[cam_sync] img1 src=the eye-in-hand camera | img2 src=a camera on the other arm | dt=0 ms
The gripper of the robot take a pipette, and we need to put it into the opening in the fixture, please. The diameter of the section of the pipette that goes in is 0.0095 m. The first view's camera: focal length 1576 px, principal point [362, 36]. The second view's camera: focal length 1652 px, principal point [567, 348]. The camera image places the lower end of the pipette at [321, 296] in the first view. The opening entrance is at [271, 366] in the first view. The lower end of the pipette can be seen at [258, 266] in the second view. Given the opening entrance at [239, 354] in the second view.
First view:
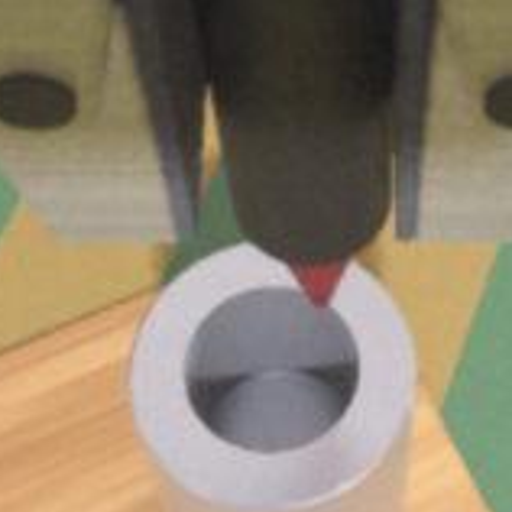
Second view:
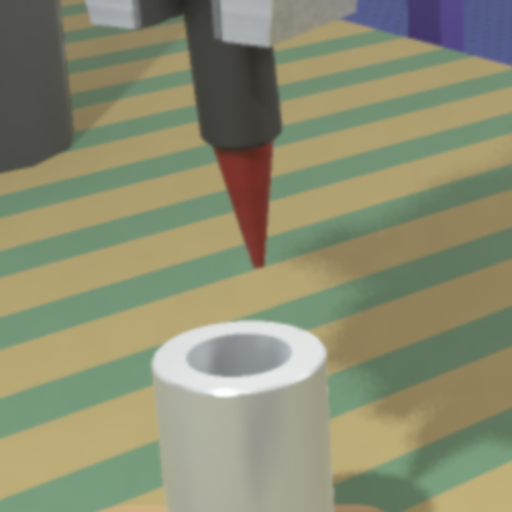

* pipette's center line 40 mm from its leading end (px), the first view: [302, 76]
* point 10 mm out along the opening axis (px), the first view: [266, 323]
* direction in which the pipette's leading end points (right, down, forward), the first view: [0.01, 0.50, 0.87]
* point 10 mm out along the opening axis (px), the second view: [235, 297]
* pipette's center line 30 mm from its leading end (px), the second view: [235, 81]
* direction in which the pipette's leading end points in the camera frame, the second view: [0.03, 0.88, 0.48]
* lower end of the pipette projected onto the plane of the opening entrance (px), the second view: [265, 361]
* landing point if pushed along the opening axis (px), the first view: [324, 370]
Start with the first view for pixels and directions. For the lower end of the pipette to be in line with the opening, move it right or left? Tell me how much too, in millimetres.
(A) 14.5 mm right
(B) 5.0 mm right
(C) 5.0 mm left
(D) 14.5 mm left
C
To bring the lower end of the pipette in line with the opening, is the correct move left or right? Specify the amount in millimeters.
left, 5.0 mm
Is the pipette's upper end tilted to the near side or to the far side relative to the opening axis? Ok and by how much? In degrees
near side, 5 degrees
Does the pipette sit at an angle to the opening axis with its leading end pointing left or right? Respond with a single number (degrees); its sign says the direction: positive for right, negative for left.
1
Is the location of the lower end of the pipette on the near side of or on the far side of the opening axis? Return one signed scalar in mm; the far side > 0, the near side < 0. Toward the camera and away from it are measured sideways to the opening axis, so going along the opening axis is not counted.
-0.9
